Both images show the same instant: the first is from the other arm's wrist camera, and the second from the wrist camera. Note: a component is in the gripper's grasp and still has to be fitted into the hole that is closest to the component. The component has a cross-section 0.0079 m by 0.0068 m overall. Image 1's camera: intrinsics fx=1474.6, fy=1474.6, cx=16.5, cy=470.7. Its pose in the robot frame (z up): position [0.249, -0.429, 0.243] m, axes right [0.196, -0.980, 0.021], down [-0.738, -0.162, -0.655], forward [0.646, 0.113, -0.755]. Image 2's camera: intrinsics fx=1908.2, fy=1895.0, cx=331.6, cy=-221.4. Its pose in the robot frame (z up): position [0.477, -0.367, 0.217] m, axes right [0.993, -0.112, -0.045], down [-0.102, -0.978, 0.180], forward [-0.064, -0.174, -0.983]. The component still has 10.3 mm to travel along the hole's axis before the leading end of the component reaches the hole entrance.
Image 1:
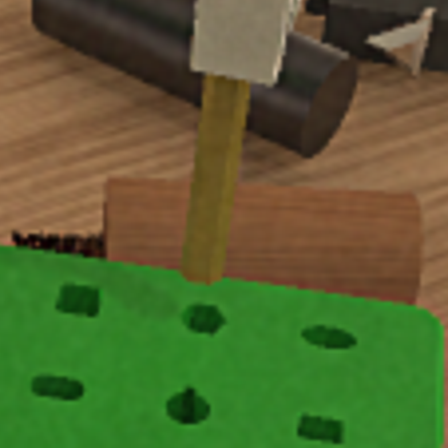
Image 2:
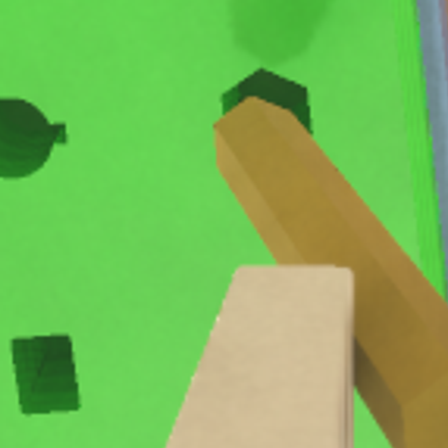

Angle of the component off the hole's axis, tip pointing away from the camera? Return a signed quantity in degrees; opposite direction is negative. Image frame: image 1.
-18
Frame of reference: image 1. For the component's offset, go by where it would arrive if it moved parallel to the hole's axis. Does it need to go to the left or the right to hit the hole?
right
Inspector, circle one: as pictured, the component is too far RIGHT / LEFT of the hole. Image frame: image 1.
Left
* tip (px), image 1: (200, 276)
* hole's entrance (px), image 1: (202, 318)
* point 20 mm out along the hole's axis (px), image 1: (216, 236)
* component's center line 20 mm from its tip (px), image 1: (215, 171)
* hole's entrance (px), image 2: (266, 115)
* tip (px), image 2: (254, 139)
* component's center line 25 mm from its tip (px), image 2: (329, 244)
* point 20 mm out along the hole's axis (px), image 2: (247, 202)
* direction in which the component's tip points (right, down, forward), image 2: [-0.26, -0.13, 0.96]
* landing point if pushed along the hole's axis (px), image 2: (263, 98)
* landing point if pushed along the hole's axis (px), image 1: (194, 317)
